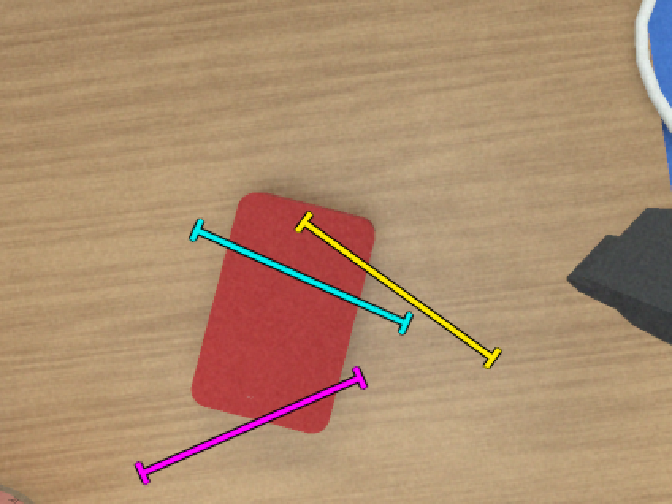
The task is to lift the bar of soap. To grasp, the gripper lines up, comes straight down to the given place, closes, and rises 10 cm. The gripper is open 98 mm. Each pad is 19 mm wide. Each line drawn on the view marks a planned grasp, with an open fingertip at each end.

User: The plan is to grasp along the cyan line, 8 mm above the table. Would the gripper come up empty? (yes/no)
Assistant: no
